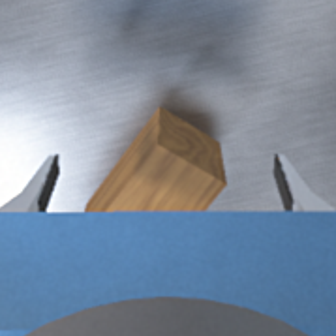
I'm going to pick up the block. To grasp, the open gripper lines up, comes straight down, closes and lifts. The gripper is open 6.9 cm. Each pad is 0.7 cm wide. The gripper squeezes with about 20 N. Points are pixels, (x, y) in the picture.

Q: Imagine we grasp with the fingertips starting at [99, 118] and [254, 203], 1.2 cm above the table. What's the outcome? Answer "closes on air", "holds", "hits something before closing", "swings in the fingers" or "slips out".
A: holds
